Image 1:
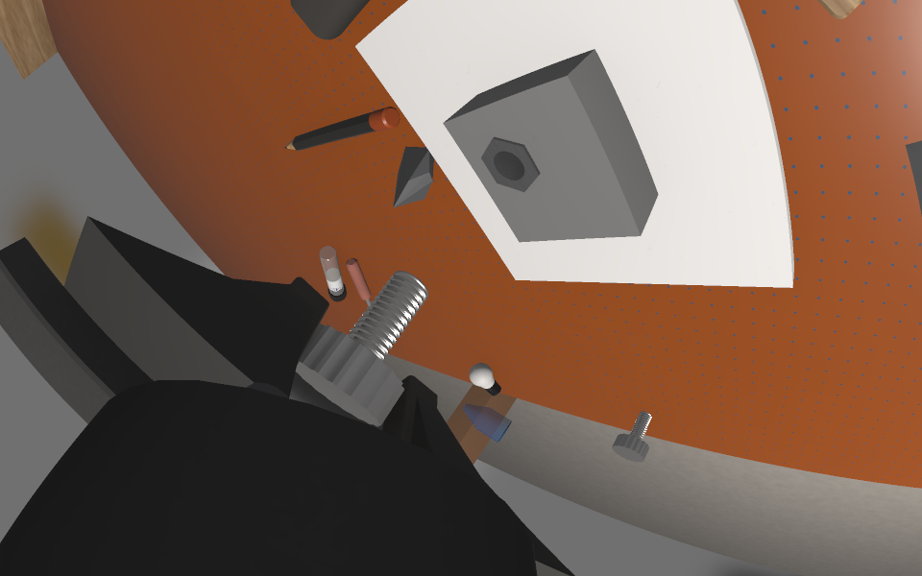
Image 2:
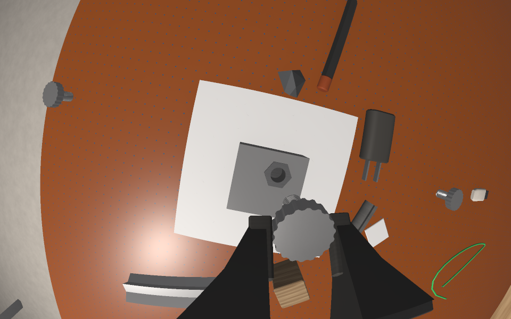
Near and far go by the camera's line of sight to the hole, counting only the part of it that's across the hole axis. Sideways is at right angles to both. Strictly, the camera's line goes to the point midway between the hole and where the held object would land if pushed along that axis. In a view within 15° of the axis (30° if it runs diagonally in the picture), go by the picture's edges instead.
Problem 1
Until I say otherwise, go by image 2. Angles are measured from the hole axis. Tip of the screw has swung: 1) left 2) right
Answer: 2
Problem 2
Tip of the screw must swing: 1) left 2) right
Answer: 1
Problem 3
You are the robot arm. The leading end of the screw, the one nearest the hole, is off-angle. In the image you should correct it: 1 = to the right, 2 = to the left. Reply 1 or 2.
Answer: 2
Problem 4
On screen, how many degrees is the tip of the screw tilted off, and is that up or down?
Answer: 5°, up
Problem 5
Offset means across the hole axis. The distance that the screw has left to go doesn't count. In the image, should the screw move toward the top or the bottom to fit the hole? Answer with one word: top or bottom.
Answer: top
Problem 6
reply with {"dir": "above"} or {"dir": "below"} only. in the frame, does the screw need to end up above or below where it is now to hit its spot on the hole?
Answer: {"dir": "above"}
